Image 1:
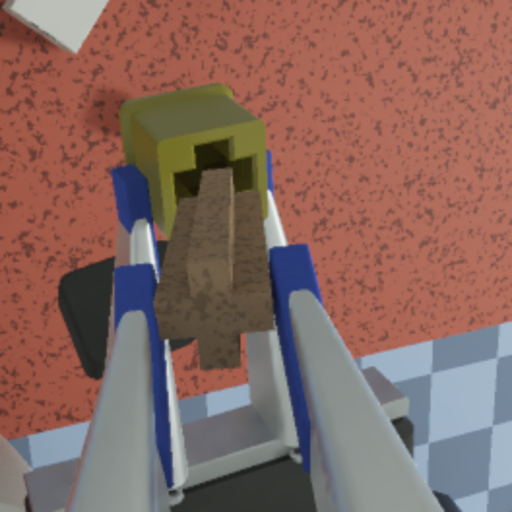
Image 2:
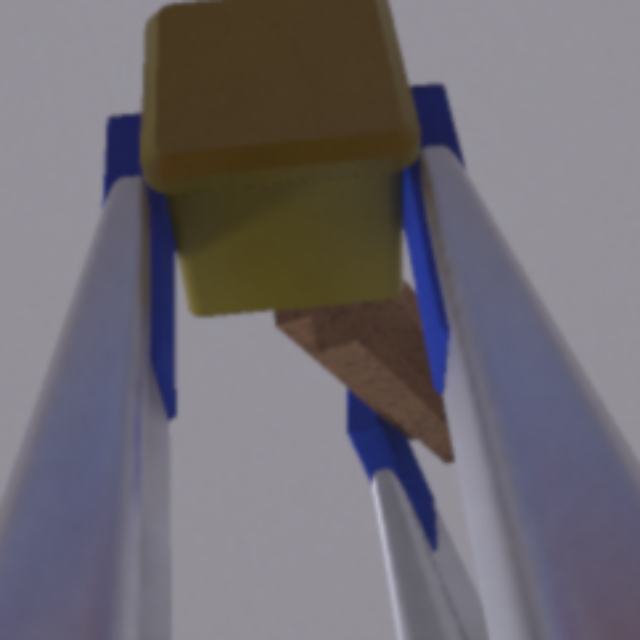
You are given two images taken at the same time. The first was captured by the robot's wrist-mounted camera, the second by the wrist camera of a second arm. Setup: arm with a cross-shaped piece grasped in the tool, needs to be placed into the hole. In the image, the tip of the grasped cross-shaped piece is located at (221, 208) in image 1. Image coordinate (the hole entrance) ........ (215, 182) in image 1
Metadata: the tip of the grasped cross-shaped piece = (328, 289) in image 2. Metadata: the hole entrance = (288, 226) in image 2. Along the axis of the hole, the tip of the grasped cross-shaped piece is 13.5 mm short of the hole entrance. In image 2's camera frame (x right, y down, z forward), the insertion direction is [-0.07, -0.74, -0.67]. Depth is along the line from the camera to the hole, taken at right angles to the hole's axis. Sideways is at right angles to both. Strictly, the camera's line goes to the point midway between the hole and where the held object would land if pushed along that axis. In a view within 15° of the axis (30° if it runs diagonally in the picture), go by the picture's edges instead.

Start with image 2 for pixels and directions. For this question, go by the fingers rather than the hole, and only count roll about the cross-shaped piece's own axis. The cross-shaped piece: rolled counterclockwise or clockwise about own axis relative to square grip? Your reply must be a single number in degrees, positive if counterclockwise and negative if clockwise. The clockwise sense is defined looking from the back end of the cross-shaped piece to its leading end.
0
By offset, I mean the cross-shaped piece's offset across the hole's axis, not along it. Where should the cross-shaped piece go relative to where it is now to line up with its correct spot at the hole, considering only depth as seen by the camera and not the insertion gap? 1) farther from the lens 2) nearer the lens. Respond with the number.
2
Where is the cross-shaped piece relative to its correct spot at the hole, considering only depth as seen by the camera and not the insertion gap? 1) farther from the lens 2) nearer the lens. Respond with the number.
1
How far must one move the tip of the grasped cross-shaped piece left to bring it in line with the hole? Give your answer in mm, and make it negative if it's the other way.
4.0
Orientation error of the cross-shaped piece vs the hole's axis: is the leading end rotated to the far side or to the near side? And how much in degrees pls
12° to the near side
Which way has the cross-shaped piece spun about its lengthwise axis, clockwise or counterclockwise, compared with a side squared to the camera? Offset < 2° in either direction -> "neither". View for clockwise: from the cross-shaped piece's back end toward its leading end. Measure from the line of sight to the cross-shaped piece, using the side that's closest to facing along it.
Counterclockwise
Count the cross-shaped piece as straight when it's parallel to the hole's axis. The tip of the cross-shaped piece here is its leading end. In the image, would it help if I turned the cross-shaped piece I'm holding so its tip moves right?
Yes
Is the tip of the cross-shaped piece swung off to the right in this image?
No.
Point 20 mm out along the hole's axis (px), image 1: (256, 223)
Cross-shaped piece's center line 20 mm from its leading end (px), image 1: (219, 242)
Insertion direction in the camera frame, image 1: [-0.34, -0.44, 0.83]
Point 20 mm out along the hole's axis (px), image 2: (298, 333)
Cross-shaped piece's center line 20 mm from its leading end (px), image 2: (386, 347)
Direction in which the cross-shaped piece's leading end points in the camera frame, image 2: [-0.43, -0.52, -0.74]
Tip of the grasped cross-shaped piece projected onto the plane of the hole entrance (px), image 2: (323, 214)
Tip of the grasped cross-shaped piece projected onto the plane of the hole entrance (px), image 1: (196, 181)
